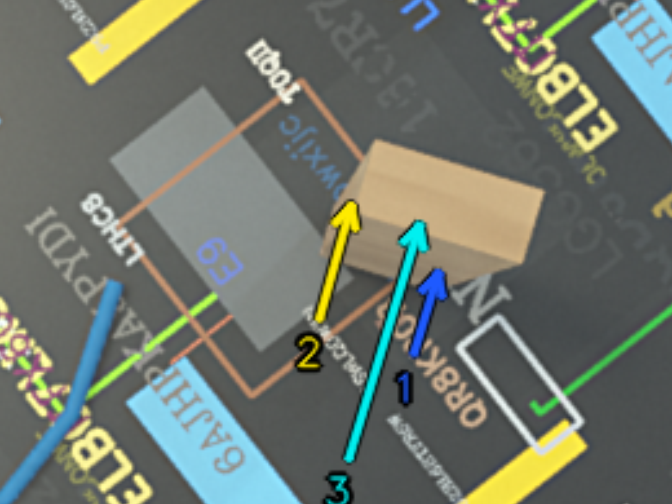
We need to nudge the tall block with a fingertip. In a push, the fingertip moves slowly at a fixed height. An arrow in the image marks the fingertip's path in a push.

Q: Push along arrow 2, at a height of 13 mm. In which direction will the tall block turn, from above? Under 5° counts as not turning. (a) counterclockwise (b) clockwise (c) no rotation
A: b
